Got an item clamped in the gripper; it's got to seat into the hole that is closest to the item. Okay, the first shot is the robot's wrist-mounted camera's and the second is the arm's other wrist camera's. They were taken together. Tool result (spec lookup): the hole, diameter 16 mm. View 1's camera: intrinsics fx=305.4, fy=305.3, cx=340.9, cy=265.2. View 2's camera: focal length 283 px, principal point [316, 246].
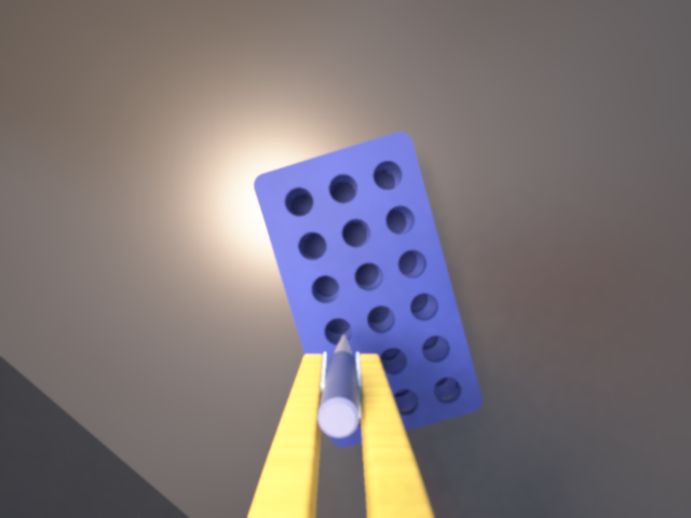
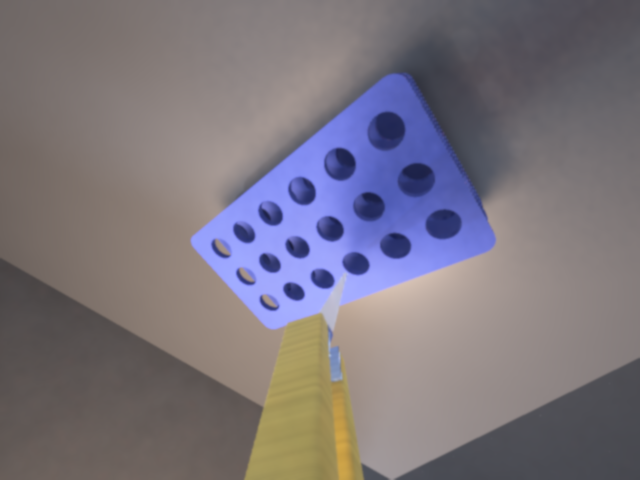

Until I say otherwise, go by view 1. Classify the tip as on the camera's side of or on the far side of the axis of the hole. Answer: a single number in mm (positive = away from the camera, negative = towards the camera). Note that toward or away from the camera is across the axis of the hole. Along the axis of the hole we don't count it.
-1.6
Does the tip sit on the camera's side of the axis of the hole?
Yes
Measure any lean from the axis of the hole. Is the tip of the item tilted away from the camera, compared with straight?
Yes
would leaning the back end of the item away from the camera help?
yes
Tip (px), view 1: [344, 336]
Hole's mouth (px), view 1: [338, 331]
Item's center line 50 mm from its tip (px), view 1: [341, 374]
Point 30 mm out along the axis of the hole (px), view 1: [337, 350]
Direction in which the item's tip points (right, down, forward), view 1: [0.03, -0.04, 1.00]
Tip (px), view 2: [345, 273]
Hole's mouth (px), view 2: [355, 263]
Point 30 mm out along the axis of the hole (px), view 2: [343, 297]
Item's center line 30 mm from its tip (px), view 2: [328, 314]
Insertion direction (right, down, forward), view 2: [0.32, -0.50, 0.80]
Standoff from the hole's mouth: 14.2 mm
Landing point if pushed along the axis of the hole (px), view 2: [351, 259]
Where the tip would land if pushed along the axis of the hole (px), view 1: [344, 329]
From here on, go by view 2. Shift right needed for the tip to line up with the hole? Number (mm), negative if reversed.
3.2
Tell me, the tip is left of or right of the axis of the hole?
Left
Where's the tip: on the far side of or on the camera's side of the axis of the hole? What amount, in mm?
Camera's side, 1.9 mm
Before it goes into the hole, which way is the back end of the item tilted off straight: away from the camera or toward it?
The back end is tilted 2° away from the camera.
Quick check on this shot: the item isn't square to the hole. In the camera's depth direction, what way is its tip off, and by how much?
Toward the camera, 2°
